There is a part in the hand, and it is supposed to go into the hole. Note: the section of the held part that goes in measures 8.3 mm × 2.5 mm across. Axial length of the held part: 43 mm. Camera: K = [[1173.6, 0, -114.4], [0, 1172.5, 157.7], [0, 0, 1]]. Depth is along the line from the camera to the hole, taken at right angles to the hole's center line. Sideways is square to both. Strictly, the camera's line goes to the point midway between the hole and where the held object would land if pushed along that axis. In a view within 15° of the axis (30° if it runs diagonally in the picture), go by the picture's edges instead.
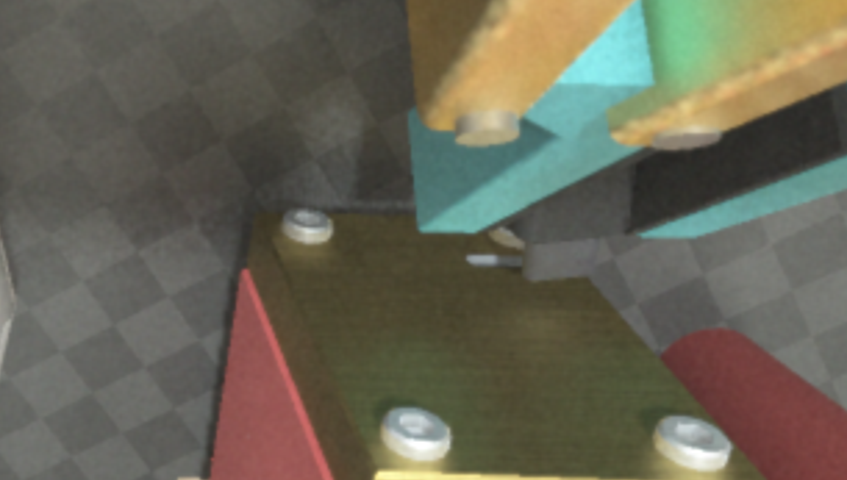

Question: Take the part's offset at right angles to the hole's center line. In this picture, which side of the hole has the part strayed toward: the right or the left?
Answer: It has strayed toward the right.

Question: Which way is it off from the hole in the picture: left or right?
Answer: Right

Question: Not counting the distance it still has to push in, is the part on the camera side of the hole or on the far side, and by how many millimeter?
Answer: On the camera side, 4.4 mm.

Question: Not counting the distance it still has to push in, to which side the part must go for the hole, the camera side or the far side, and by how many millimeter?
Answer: To the far side, 4.4 mm.

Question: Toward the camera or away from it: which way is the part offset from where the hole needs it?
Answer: Toward

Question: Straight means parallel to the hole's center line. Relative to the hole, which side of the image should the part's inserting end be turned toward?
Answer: Left

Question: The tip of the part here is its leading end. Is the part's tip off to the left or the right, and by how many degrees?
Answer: The right, 7.8°
